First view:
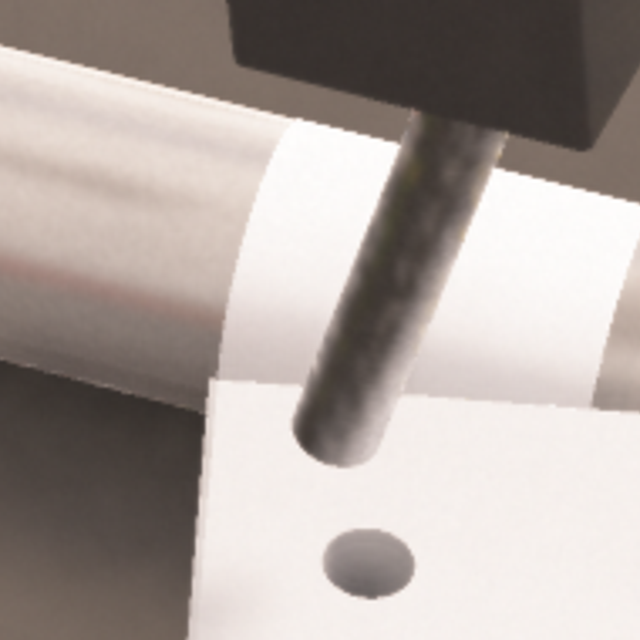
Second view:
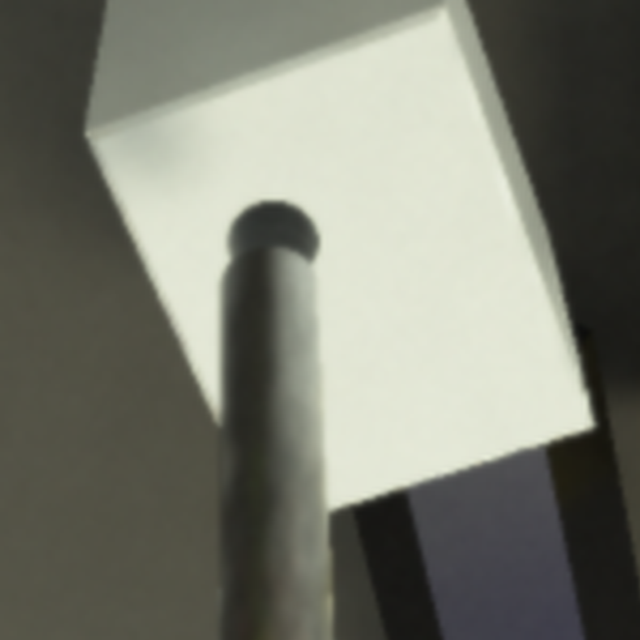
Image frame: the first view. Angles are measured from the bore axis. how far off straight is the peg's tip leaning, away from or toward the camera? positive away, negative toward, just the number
+3°
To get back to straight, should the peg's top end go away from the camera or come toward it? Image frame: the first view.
Away
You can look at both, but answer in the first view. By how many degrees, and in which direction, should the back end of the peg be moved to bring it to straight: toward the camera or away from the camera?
3°, away from the camera
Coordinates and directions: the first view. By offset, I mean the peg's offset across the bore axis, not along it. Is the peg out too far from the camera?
Yes
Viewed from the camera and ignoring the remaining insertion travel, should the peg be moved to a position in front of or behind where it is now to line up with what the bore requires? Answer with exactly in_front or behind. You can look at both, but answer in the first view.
in_front
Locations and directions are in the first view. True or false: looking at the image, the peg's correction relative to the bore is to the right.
True
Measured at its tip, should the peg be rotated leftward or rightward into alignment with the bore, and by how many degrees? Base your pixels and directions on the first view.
Rightward, 11°
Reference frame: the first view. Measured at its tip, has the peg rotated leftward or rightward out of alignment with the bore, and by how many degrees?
Leftward, 11°
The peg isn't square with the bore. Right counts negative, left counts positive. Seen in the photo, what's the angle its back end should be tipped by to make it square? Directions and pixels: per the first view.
11°
